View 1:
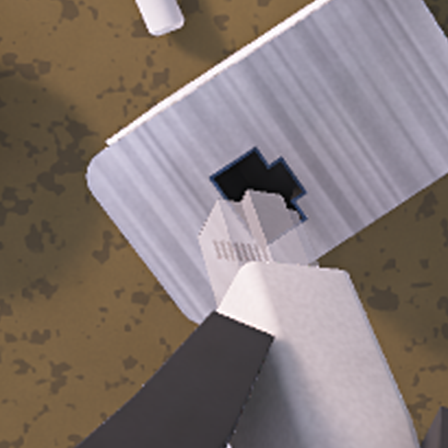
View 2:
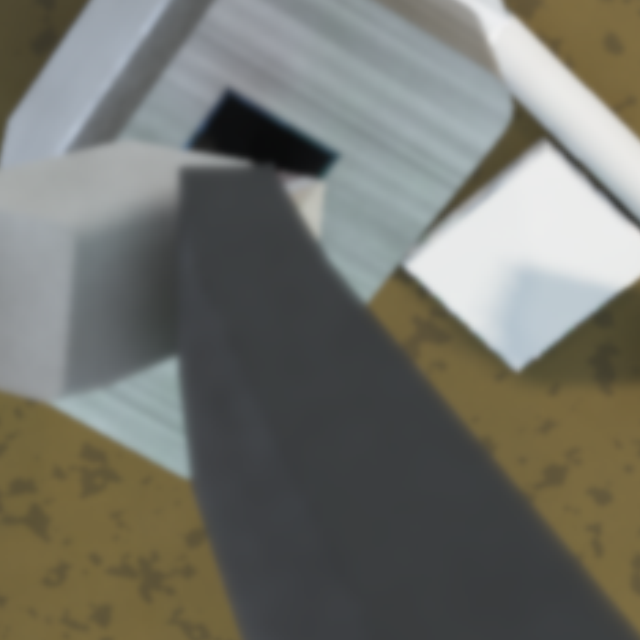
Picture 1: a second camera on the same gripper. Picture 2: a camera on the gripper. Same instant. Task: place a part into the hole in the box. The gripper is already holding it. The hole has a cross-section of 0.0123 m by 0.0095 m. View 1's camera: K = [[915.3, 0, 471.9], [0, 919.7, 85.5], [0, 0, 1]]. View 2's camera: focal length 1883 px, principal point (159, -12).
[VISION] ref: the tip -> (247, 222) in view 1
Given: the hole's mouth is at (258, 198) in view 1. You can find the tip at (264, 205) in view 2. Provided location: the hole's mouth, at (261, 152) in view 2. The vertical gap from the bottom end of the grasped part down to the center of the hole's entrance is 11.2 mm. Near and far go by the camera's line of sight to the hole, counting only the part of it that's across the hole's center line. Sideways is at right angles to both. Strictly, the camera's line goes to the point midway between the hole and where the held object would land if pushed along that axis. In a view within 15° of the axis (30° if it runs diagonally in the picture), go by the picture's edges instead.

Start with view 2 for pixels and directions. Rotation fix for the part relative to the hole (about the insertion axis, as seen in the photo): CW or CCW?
CW

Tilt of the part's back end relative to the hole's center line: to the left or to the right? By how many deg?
Left, 27°

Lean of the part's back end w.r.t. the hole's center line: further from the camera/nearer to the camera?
Nearer

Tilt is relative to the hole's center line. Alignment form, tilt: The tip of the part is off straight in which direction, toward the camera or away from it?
The tip is off straight by 20° away from the camera.

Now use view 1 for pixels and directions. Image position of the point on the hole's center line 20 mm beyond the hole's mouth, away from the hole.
(238, 241)

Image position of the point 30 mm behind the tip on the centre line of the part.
(310, 403)

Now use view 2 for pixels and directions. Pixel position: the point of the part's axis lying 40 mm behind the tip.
(17, 287)

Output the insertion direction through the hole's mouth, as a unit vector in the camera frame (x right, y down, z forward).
[0.02, -0.37, 0.93]

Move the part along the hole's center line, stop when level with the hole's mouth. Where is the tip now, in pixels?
(261, 150)

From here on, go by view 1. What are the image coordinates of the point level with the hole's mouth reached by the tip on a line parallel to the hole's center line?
(258, 199)

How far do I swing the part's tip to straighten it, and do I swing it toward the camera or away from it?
18°, away from the camera
